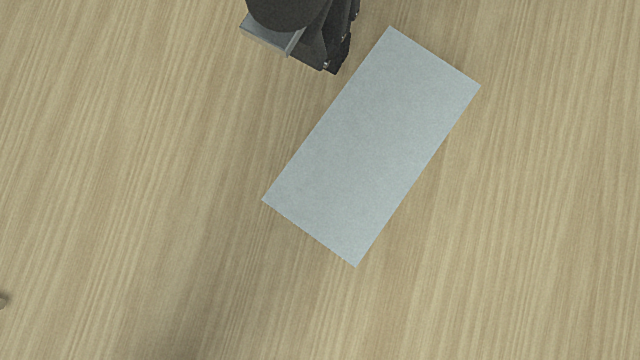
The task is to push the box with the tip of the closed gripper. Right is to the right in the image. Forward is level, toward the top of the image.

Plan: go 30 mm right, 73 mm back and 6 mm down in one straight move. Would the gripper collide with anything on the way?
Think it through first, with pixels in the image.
Path of the gripper's tip: (328, 56) to (381, 184)
Height above the table: 13 mm to 7 mm
After 15 mm, a finger hits the box at (337, 97).
Answer: Yes.
